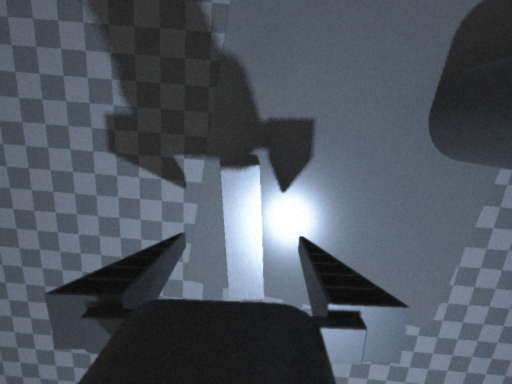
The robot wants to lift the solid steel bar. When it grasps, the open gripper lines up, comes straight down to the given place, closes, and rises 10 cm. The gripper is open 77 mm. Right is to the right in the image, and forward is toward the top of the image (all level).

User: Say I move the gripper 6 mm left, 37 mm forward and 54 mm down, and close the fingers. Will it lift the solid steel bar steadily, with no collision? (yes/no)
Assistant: no

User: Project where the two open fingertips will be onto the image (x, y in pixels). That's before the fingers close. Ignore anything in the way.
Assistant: (194, 173) and (284, 175)

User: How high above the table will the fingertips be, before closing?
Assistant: 9 mm
